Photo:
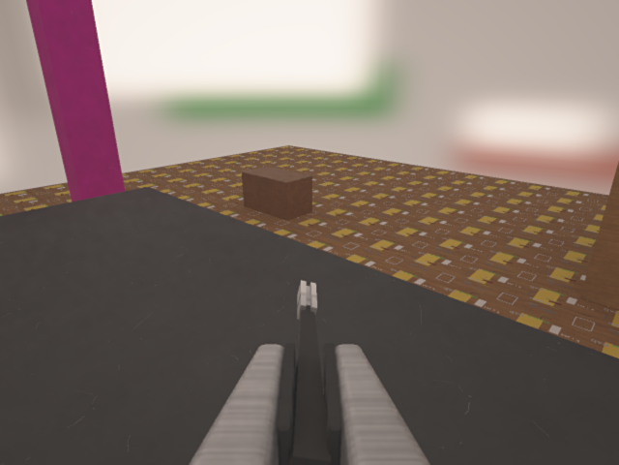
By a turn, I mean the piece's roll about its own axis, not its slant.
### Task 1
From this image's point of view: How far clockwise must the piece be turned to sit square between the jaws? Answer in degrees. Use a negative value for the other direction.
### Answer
-13
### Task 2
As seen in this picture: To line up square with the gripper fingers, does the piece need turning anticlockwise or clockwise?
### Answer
anticlockwise
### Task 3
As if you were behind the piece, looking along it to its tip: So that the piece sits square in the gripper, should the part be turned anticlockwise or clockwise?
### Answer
anticlockwise
